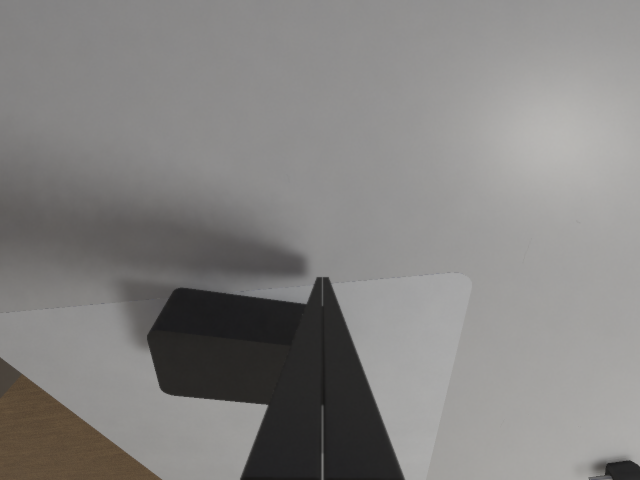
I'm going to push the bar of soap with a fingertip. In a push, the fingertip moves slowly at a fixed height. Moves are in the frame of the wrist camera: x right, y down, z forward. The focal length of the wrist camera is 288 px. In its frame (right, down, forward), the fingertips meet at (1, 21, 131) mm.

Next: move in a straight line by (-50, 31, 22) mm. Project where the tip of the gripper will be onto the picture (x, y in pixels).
(229, 336)

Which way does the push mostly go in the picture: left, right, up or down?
left

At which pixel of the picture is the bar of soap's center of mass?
(250, 351)

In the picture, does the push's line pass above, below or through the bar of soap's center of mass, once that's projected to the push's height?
Above it

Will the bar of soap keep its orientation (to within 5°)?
No.

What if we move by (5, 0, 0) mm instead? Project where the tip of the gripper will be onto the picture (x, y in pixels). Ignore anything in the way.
(334, 285)
